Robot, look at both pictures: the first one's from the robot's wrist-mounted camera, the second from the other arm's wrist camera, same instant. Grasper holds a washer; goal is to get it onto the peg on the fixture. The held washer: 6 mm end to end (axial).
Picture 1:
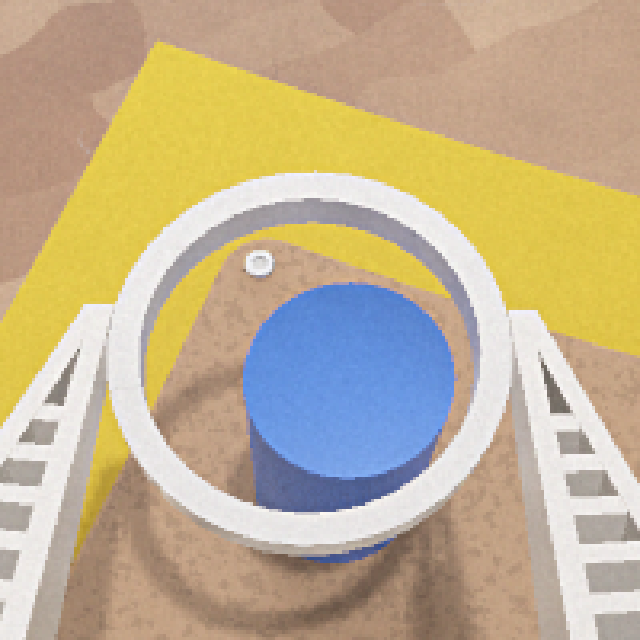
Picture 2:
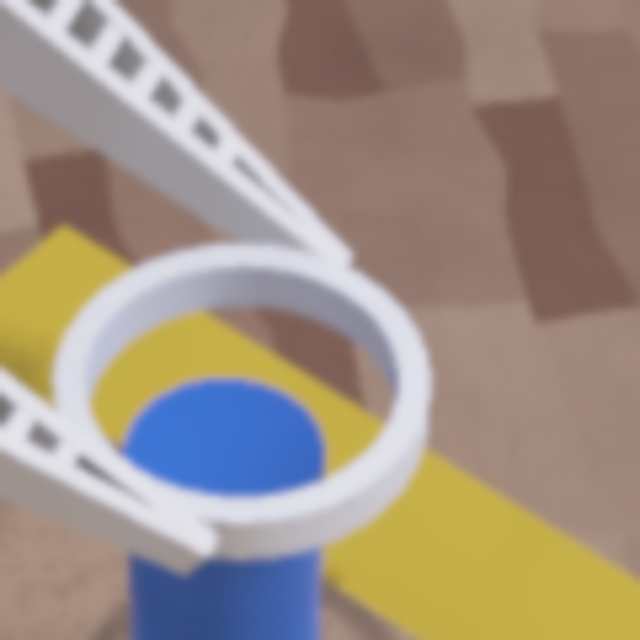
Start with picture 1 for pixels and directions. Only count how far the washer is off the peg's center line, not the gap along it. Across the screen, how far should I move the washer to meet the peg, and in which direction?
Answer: 4.2 mm to the right
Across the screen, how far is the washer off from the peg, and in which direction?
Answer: 4.2 mm to the left
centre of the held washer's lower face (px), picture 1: [309, 368]
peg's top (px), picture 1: [349, 377]
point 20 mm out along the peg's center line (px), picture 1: [357, 313]
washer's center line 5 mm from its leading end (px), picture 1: [309, 354]
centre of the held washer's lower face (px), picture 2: [241, 418]
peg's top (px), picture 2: [223, 452]
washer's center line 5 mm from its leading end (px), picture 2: [241, 386]
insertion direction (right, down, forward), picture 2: [0.03, 0.59, 0.81]
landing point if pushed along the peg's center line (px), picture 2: [241, 426]
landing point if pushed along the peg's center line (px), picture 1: [309, 372]
